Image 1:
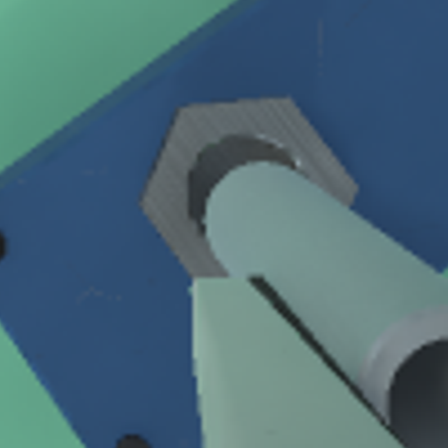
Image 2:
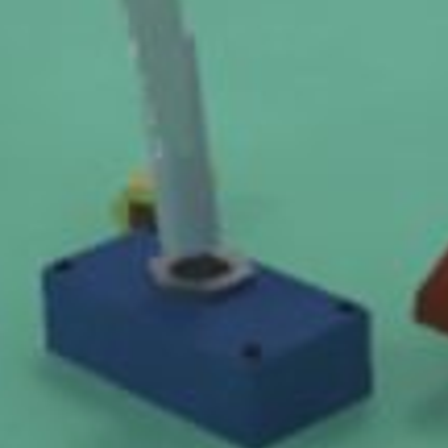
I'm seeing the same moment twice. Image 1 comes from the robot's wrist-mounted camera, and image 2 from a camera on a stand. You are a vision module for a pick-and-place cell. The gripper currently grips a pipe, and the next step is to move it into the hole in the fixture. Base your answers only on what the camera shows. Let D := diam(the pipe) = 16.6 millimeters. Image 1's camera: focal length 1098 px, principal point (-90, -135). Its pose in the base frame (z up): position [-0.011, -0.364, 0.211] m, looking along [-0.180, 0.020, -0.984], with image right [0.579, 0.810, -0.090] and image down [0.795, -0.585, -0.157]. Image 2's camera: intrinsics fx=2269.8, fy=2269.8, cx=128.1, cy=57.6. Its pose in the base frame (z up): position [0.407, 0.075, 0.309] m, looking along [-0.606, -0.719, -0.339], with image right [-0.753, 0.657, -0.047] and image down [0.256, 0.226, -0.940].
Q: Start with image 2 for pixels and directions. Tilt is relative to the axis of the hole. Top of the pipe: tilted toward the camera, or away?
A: Toward

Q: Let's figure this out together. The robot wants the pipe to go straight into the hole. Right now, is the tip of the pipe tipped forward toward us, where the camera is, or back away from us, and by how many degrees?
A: Back away from us, 2.4 degrees.

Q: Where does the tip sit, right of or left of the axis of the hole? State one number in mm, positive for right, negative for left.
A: -2.3

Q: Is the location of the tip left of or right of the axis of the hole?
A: left

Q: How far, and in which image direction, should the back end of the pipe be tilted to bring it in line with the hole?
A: 4.9° to the right
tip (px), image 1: (265, 222)
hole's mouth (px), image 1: (248, 196)
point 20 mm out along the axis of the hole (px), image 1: (281, 218)
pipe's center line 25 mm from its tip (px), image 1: (322, 278)
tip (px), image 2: (191, 241)
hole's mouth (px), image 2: (200, 266)
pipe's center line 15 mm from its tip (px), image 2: (184, 192)
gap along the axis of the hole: 8.0 mm
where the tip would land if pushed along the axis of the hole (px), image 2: (192, 268)
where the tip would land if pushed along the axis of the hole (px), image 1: (252, 213)
